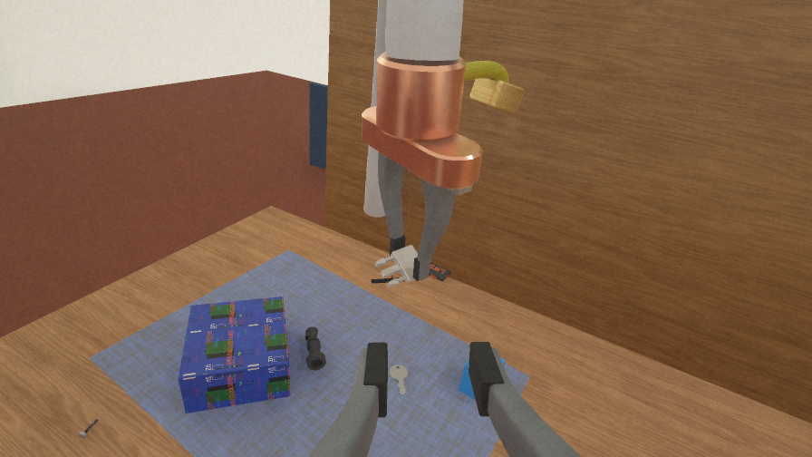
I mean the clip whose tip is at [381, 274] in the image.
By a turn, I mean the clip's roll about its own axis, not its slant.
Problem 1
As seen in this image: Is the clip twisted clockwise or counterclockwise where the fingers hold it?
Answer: clockwise

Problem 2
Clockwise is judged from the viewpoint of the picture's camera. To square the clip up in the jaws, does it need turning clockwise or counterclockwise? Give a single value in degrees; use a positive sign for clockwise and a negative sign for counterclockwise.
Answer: -27

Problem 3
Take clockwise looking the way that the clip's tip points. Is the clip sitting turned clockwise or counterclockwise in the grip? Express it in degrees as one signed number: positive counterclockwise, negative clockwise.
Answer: +27

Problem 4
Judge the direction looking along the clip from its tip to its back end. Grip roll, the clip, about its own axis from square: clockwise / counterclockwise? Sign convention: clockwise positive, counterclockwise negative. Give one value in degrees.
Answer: +27
